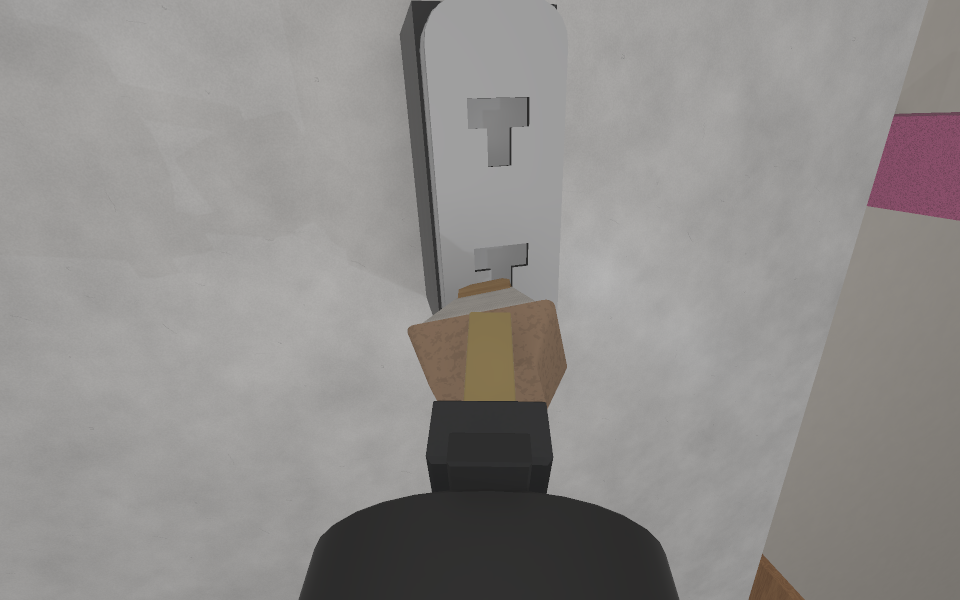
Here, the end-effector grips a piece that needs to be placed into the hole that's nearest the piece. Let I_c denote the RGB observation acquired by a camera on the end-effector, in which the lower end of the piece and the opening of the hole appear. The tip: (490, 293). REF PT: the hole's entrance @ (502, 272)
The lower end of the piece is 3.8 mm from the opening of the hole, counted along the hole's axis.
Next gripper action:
Tilt the piece's back end 15° to the right and 15° toward the top of the picture, pivoting on its tip. Twist it 14° clockwise, as seen from its back end. Move the piece 6.2 mm to the right and 7.5 mm toward the top of the picture. Then push it straight in.
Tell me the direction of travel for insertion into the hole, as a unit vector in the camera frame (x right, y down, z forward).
[-0.25, -0.38, 0.89]
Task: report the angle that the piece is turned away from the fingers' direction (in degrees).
0°
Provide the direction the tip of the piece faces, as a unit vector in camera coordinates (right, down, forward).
[0.01, -0.62, 0.78]
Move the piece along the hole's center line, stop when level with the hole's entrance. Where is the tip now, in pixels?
(487, 290)
